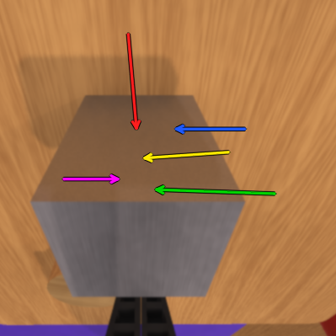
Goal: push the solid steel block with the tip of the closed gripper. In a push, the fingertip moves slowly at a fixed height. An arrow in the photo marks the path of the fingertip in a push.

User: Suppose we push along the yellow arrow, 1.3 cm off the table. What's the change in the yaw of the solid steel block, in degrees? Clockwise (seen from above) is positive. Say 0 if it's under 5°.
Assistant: 0
